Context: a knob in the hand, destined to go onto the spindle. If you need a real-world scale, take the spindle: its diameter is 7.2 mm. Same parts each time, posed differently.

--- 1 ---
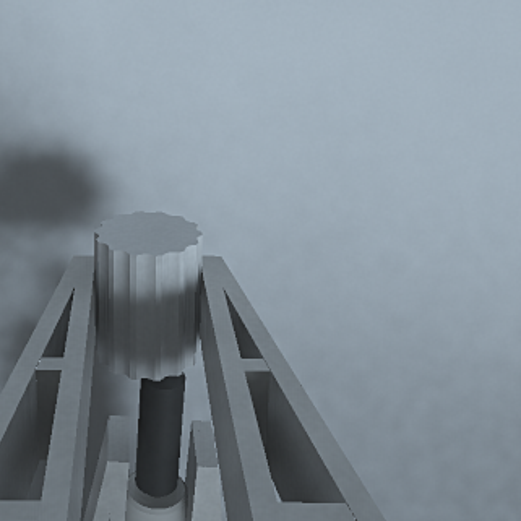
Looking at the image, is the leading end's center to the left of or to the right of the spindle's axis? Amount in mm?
2.7 mm left
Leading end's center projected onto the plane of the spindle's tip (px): (145, 381)
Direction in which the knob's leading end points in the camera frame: [0.00, 0.96, 0.28]

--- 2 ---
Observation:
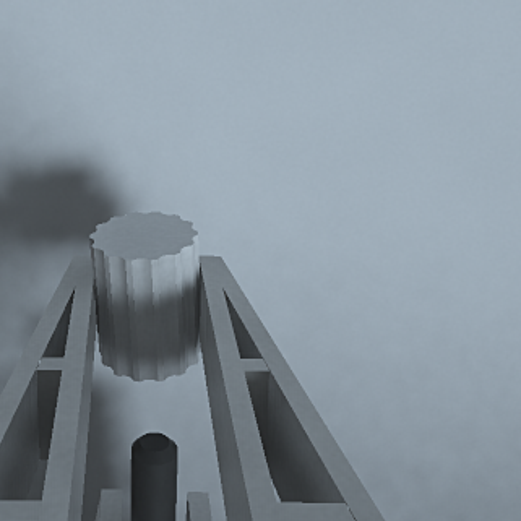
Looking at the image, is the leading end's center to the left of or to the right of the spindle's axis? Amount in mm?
0.9 mm left
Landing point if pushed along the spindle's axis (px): (149, 425)
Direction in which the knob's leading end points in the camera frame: [0.06, 0.95, 0.31]
